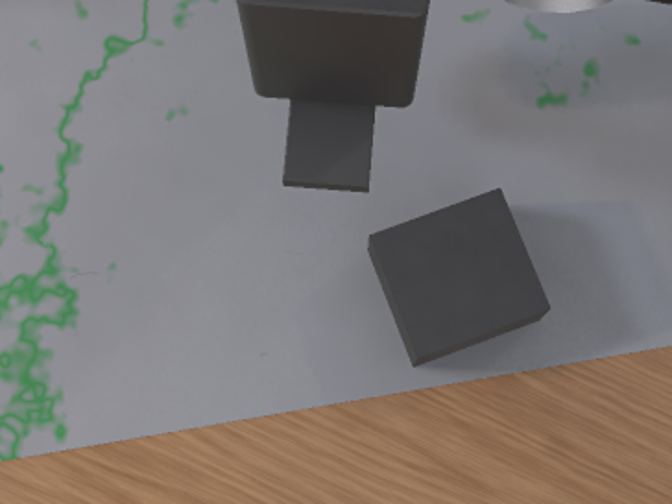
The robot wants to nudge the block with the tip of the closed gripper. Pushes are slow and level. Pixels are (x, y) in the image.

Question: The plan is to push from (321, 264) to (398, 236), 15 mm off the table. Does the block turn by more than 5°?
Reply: Yes.
